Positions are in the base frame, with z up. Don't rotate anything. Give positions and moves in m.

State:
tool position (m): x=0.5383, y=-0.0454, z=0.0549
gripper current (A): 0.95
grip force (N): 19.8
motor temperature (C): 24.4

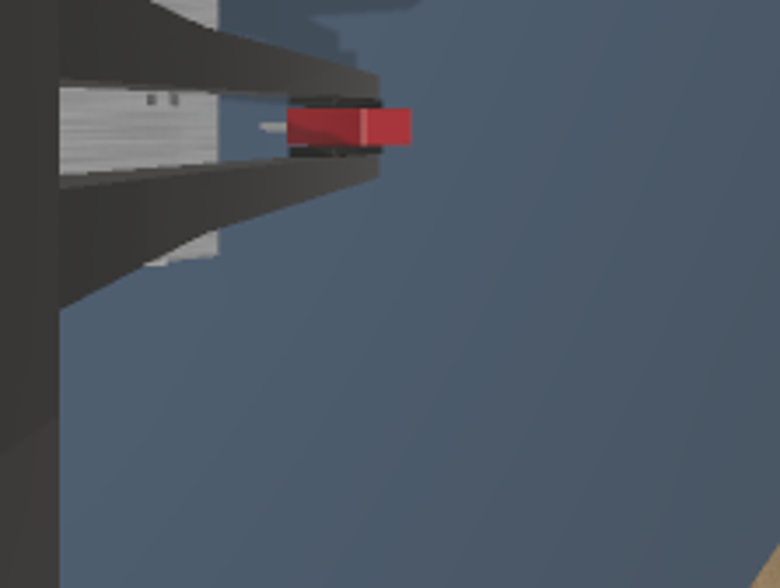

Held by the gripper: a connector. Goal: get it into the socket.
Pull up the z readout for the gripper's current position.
0.0549 m
